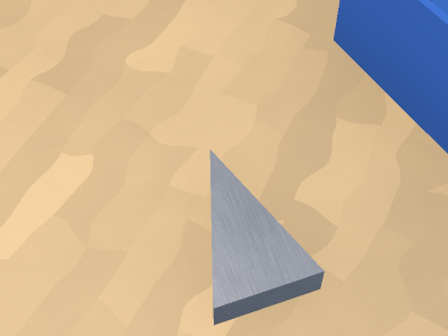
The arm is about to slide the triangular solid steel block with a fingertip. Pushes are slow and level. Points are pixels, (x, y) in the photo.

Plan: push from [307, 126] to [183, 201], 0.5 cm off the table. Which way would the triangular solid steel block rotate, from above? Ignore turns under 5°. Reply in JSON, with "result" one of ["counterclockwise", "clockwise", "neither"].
{"result": "counterclockwise"}
